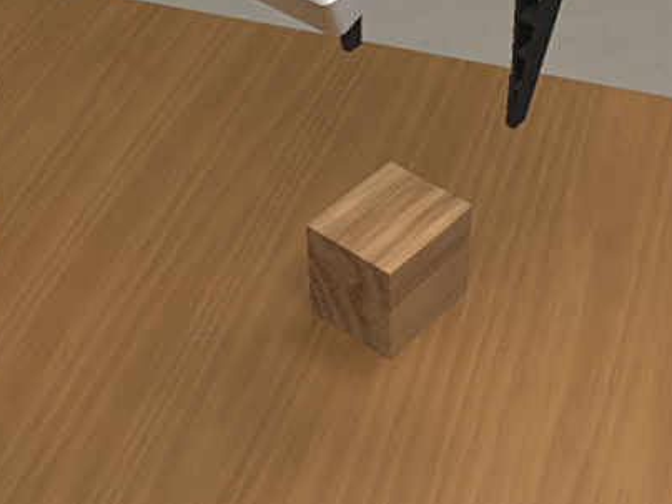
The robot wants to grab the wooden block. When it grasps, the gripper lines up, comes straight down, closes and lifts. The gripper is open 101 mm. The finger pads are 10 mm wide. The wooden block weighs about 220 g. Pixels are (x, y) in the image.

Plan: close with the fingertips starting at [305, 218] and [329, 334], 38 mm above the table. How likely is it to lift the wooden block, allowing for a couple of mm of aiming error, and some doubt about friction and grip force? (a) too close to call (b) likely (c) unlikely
c
